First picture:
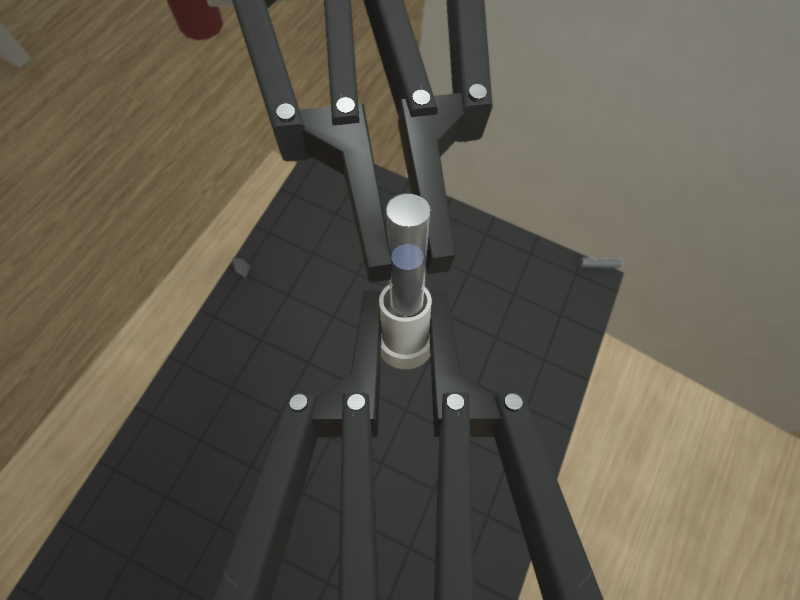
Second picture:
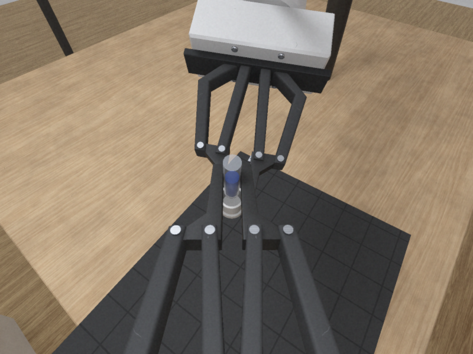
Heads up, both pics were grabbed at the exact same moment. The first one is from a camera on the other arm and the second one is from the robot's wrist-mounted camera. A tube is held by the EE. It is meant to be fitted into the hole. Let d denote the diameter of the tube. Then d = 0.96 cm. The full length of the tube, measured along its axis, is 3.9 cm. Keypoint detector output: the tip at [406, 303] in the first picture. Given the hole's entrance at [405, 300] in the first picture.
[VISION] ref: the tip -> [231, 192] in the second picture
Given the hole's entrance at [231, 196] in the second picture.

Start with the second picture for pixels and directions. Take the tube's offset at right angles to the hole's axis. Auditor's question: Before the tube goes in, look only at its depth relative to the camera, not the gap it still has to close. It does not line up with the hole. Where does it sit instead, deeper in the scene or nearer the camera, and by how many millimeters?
Deeper in the scene, 3 mm
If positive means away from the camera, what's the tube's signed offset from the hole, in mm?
+3 mm
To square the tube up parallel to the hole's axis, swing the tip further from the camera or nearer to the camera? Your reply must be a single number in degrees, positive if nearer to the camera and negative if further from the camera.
-6
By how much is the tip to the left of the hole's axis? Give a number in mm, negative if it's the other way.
0
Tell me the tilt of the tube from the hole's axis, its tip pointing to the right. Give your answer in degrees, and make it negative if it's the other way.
-1
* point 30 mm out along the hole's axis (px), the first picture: [405, 225]
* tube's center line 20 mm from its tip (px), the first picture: [407, 262]
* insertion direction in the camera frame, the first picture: [0.01, 0.60, 0.80]
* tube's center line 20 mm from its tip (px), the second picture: [232, 178]
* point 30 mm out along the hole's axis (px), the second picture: [231, 181]
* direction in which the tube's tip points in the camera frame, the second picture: [-0.02, 0.42, 0.91]
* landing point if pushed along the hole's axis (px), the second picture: [231, 192]
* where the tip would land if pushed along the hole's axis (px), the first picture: [406, 306]
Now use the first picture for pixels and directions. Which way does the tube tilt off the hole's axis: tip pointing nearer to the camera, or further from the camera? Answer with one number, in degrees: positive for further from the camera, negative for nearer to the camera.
6
